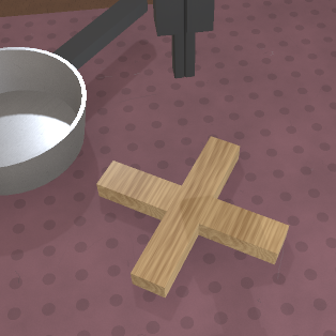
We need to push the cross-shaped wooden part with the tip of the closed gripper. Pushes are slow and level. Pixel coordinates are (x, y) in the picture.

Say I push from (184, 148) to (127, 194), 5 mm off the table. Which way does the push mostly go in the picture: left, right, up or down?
left

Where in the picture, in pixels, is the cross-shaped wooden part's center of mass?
(189, 210)

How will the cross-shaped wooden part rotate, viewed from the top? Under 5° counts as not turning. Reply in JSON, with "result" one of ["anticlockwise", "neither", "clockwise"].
{"result": "anticlockwise"}
